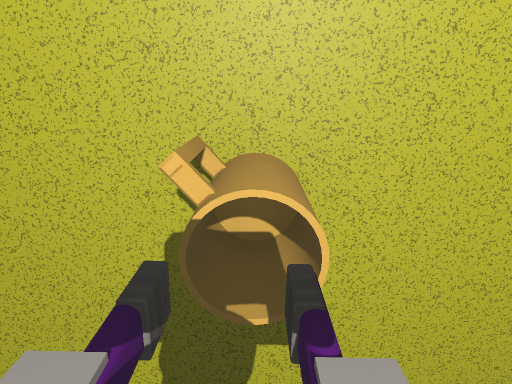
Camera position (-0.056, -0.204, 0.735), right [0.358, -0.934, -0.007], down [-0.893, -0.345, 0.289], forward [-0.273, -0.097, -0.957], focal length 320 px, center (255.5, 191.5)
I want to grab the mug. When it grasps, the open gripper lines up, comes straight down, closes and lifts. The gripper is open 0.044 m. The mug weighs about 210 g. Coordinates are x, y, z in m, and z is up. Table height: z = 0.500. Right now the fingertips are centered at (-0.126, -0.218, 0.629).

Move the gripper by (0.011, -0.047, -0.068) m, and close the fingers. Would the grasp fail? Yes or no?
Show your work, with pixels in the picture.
Open fingertips: (283, 230) and (358, 232)
Their height above the table: 0.061 m
Way in: clear.
The fingers overlap it by 0.035 m from their tips.
Width at the pads: 0.004 m
Once gripped, the pads press on it about 10° from head-on.
Weight: about 210 g
Center of mass: (248, 212), 0.038 m horizontally from the middle of where it's gripped
The pads can hold that.
Answer: No

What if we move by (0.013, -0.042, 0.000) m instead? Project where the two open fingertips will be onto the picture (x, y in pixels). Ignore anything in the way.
(286, 294) and (401, 297)

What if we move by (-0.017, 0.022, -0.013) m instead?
(116, 284) and (219, 286)

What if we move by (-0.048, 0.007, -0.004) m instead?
(125, 366) and (227, 368)

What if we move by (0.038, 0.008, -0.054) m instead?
(204, 159) and (291, 161)
